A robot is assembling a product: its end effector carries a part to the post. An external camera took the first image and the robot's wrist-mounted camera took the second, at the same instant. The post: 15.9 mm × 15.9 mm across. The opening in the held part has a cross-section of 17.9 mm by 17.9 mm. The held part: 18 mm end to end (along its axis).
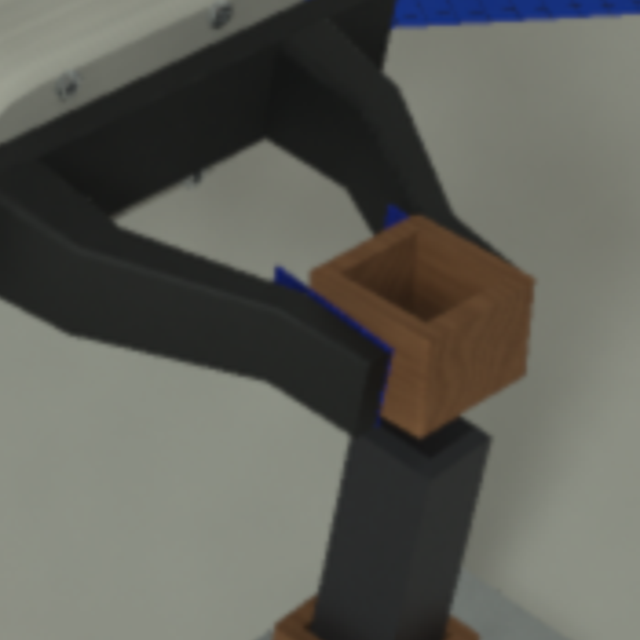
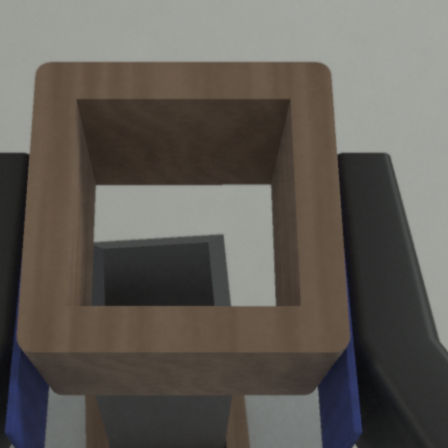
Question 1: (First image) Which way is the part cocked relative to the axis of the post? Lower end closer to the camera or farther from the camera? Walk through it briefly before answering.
If it were straight, the part would be seen about 50° from end-on
It's seen about 55° from end-on
Its top leans 55 - 50 = 5° farther from the camera, so its lower end points closer to the camera
Final answer: Closer
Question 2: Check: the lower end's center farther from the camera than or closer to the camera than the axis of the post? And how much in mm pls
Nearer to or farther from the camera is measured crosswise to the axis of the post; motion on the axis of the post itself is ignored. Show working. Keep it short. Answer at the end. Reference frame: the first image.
The first image: lower end at (414, 372), post at (424, 423)
The second image: lower end at (183, 268), post at (158, 293)
Let g be the gap along the axis, d the offset away from the first image's camera, and s the offset to the right in the first image
s ≈ -3.2 mm
In the first image it looks 7.4 mm out along the axis: 0.76 g + 0.65 d = 7.4
In the second image it looks 2.6 mm across the axis (right is positive): -0.86 d - 0.51 s = 2.6
Solving: g = 10.7 mm, d = -1.1 mm
Final answer: Closer, 1.1 mm
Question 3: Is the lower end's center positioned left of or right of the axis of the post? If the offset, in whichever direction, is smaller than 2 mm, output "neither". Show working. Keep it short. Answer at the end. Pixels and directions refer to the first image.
Lower end at (414, 372), post at (424, 423)
Gap along the axis ≈ 10.6 mm
Pushed straight on, it lands at (403, 422)
Its miss has a component of 20.6 px left
Scale that way ≈ 6.42 px/mm
Offset = 20.6 / 6.42 = 3.2 mm
Final answer: Left
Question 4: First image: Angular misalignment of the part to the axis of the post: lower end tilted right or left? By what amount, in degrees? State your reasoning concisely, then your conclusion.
Lower end at (414, 372)
10 mm back along its center line: (418, 319)
If it were straight, that would be at (424, 323)
The difference has a component of 7.1 px left
At about 6.56 px/mm, that's 7.1 / 6.56 = 1.1 mm
Its top leans asin(1.1 / 10) = 6° that way, so its lower end points right
Final answer: Right, 6°
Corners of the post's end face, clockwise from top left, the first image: (371, 420), (418, 387), (477, 426), (430, 459)
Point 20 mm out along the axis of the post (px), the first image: (445, 326)
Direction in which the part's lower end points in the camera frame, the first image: [-0.01, 0.84, 0.55]
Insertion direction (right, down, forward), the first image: [-0.09, 0.78, 0.62]
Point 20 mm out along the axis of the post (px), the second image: (153, 202)
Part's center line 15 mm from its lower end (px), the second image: (183, 211)
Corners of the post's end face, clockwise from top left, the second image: (103, 248), (208, 242), (217, 340), (106, 348)
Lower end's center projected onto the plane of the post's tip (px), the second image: (183, 310)
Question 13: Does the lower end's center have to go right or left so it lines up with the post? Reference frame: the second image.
Left
